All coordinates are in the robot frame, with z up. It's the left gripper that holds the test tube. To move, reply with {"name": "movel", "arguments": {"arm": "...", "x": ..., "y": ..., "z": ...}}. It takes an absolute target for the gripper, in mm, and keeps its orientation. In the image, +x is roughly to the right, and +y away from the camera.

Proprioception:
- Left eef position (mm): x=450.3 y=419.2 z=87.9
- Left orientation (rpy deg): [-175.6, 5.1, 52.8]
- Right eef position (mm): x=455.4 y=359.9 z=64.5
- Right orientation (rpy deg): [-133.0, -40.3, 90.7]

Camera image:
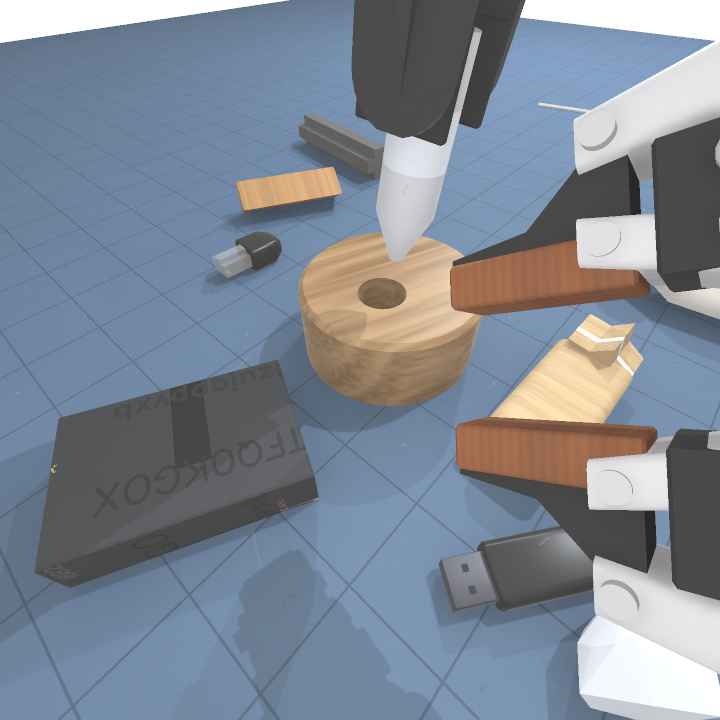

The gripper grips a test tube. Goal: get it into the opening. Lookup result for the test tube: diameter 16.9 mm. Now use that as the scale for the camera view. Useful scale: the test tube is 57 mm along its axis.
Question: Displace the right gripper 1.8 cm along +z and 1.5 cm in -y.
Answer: {"name": "movel", "arguments": {"arm": "right", "x": 455.4, "y": 344.9, "z": 82.5}}
